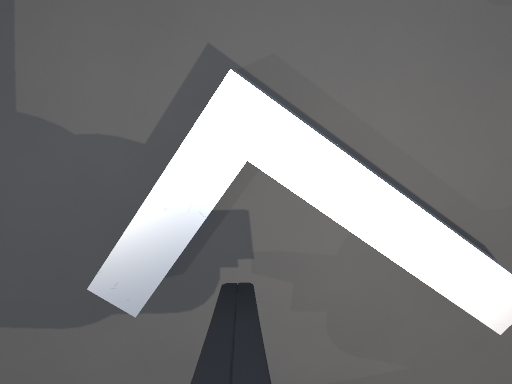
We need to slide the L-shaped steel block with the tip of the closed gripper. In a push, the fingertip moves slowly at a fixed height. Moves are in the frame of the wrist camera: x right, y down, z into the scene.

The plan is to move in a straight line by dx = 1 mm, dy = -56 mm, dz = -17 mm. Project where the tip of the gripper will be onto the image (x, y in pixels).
[239, 129]

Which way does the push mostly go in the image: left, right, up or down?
up

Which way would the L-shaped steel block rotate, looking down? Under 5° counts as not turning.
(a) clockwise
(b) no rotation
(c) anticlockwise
a
